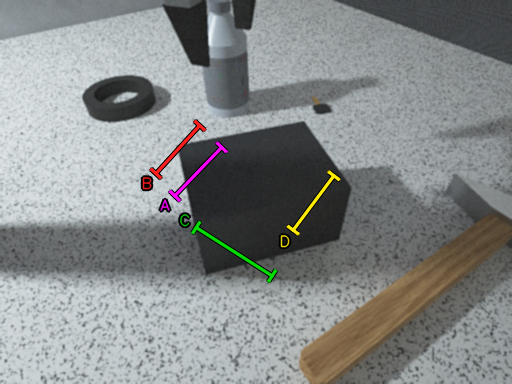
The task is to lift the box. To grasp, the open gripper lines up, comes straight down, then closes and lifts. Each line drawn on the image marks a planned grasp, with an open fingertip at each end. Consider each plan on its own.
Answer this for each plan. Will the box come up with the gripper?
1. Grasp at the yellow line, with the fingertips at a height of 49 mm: No
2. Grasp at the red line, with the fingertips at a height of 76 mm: No
